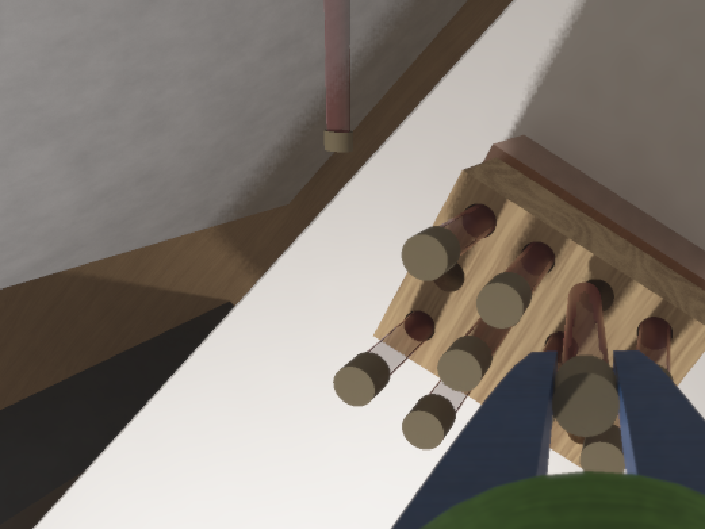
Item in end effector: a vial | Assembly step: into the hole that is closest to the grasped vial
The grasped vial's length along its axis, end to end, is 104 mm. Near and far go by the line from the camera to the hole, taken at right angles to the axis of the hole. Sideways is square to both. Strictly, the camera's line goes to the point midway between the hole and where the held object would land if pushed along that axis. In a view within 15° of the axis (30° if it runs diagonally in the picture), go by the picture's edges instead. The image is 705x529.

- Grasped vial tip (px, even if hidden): x=584, y=297
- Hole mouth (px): x=596, y=296
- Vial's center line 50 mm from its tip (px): x=584, y=335
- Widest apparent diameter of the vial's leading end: 29 px
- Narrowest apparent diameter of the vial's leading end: 28 px
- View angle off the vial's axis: 15.2 degrees
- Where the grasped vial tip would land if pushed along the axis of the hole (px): x=587, y=290
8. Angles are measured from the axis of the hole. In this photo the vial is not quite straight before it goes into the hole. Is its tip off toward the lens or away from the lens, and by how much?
Away from the lens, 8.9°
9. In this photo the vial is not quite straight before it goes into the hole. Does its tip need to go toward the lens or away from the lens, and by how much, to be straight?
Toward the lens, 8.9°
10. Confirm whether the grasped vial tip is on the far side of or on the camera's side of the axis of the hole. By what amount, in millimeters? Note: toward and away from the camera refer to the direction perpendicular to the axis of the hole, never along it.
Camera's side, 0.7 mm
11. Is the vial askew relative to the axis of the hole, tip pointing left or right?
Left
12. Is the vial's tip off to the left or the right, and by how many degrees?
The left, 6.4°
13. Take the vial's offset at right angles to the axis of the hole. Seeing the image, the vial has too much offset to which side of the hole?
The left
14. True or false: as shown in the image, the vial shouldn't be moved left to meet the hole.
True
